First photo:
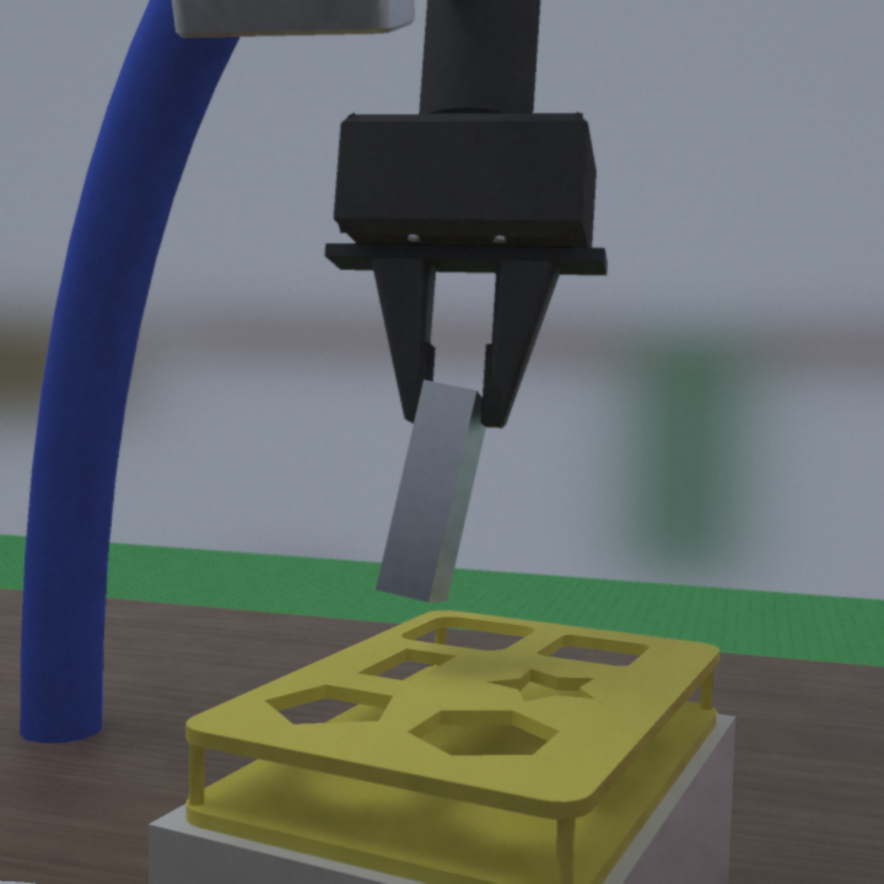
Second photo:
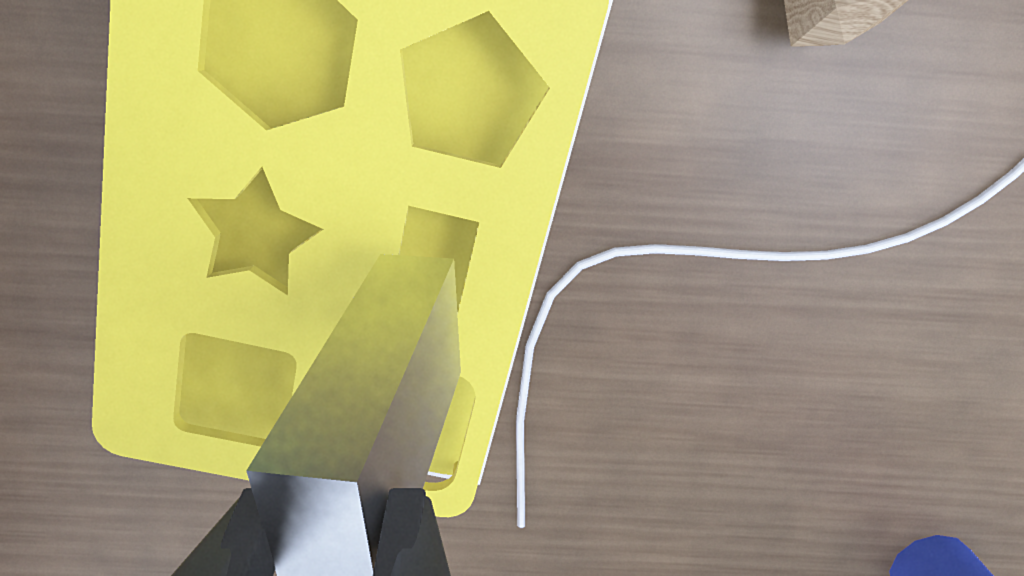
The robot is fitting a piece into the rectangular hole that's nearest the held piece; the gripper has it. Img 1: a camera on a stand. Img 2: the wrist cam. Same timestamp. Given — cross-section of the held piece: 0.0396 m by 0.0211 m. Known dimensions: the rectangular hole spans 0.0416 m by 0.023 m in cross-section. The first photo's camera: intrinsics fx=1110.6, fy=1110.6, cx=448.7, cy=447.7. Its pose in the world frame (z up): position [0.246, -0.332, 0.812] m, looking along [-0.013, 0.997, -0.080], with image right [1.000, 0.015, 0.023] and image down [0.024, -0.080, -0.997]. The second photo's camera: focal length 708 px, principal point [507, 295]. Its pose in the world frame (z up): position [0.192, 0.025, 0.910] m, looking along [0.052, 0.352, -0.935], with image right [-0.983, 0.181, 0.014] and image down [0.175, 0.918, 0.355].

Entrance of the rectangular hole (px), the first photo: [408, 664]
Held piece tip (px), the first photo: [412, 595]
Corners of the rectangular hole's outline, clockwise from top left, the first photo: [356, 673], [406, 648], [457, 655], [410, 681]
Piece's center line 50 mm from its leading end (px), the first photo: [440, 472]
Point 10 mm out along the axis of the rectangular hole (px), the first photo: [409, 639]
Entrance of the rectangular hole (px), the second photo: [430, 274]
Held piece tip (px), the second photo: [422, 315]
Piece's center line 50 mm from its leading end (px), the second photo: [369, 434]
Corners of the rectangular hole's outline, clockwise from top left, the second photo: [408, 205], [479, 222], [452, 338], [384, 324]
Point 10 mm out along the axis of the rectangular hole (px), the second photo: [428, 284]
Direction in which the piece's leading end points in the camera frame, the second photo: [0.15, -0.53, 0.83]
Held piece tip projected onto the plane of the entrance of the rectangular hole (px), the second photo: [430, 284]
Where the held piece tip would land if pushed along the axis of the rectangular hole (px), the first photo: [411, 661]

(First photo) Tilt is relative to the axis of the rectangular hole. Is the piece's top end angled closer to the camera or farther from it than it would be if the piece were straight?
It's angled farther from the camera.

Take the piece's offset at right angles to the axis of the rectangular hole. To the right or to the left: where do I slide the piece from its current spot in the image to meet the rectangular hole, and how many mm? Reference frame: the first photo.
To the left, 1 mm

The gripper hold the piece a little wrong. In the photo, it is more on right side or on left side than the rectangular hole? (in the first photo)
Right side

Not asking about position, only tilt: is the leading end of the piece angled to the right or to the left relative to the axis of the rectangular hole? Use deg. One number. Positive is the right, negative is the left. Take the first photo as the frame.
-12

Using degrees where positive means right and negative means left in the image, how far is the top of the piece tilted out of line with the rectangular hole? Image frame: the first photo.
12°

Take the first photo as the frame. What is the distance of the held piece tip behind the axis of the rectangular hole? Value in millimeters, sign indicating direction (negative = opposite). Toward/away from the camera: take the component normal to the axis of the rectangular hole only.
3

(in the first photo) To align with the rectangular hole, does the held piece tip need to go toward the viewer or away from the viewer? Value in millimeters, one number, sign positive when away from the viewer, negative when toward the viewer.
-3

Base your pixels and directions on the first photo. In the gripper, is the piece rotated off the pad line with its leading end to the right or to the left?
Left

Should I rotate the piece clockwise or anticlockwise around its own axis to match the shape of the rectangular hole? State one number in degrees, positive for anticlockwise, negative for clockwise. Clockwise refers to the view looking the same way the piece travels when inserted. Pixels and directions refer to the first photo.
-14

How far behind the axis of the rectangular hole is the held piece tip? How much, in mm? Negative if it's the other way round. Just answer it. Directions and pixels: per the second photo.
3
